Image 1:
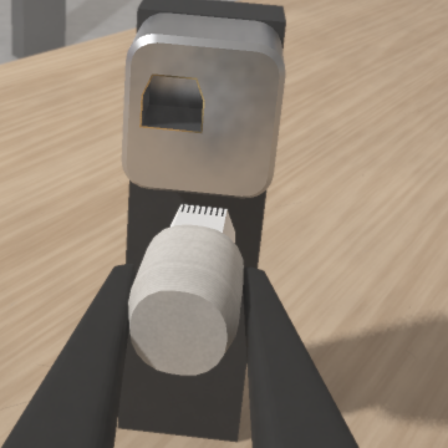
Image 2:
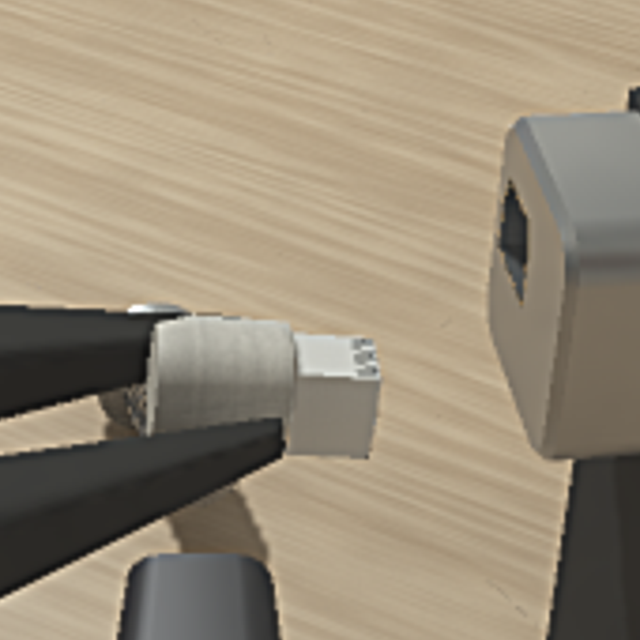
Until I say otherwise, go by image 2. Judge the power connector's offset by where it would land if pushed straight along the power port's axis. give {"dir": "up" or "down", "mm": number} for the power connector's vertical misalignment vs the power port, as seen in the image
{"dir": "down", "mm": 25}
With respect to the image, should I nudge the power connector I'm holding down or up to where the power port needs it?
up
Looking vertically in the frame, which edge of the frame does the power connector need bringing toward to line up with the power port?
The top edge
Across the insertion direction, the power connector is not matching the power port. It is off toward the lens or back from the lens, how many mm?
Back from the lens, 5 mm.
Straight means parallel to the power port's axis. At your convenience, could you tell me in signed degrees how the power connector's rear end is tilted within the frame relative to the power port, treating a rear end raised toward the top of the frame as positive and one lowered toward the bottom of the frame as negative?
+8°
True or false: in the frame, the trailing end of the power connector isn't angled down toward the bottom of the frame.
True
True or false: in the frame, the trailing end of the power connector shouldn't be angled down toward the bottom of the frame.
False
